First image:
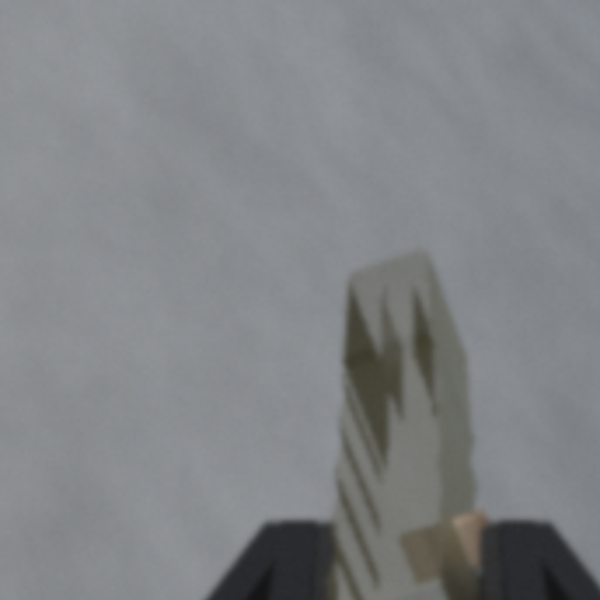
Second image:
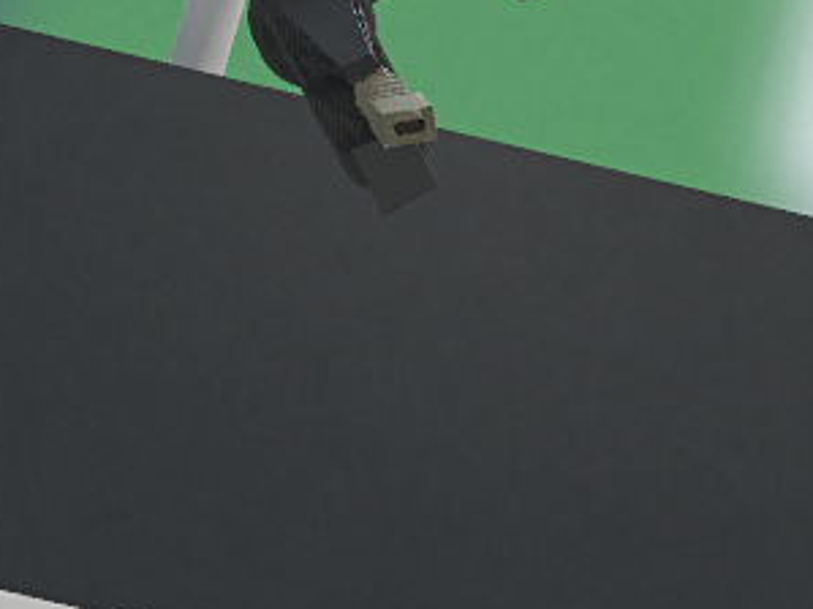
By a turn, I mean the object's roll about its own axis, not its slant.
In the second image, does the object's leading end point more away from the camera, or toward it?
toward
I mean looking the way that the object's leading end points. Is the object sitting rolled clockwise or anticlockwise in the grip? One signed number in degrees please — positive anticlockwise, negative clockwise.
19
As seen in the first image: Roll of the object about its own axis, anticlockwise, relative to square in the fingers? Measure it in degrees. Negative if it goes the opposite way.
19
